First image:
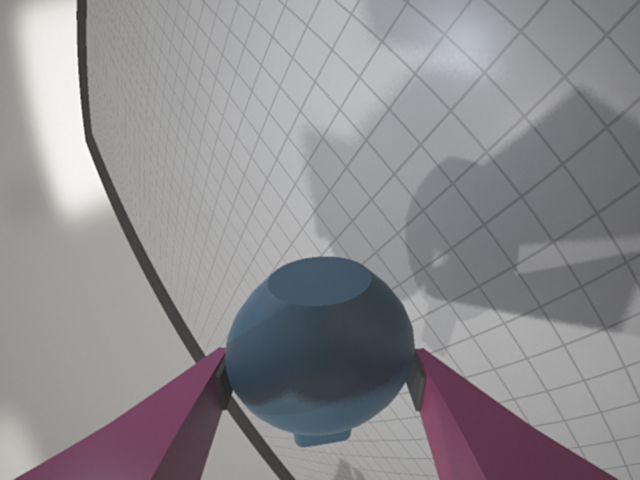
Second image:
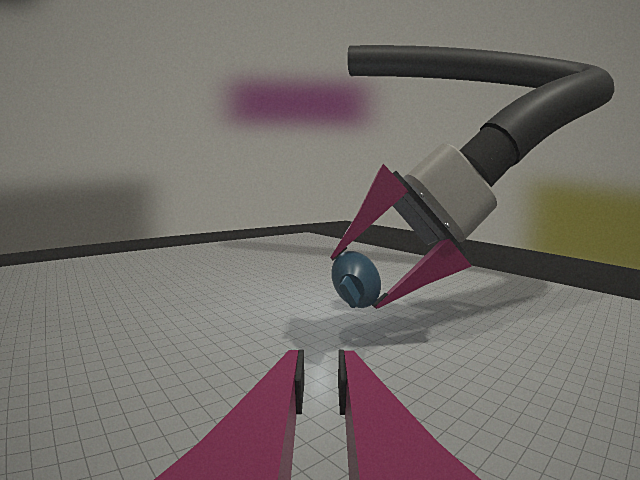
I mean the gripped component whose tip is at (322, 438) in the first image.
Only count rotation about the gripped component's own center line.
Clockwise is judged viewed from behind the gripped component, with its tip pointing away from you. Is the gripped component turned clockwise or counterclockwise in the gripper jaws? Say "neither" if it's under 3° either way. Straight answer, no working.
Counterclockwise
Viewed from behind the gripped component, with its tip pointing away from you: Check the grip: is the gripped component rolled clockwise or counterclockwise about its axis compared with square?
Counterclockwise
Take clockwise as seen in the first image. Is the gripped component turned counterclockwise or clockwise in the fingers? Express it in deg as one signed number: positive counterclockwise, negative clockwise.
10.9
